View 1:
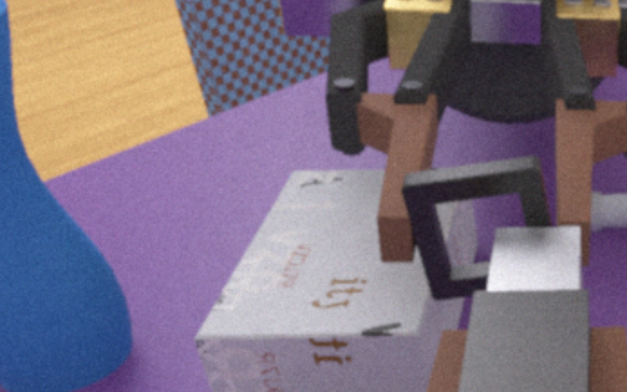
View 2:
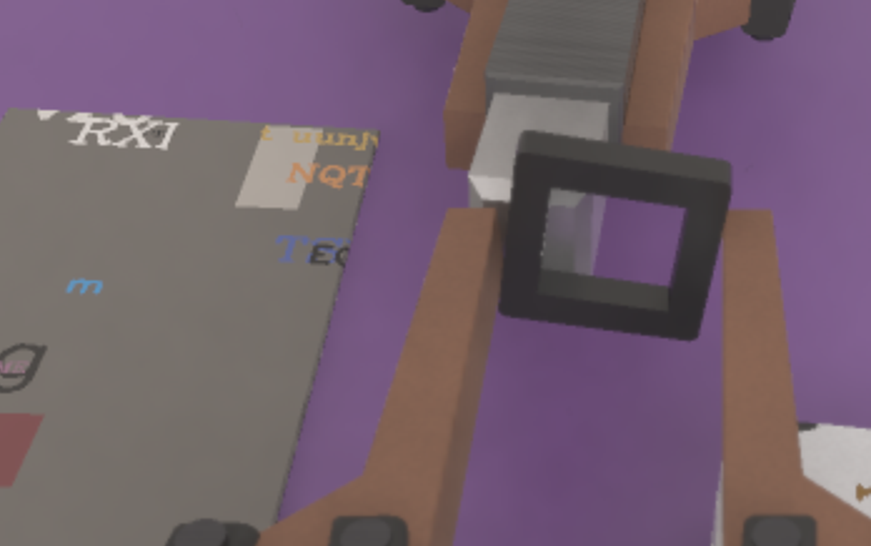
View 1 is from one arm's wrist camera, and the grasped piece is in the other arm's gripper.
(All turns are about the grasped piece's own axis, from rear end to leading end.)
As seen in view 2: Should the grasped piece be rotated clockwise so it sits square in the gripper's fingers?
no
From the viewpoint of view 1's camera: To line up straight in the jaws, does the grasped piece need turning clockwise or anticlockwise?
clockwise
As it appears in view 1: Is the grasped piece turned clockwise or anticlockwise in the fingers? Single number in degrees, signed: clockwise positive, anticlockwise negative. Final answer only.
-10
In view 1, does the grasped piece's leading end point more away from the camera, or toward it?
toward
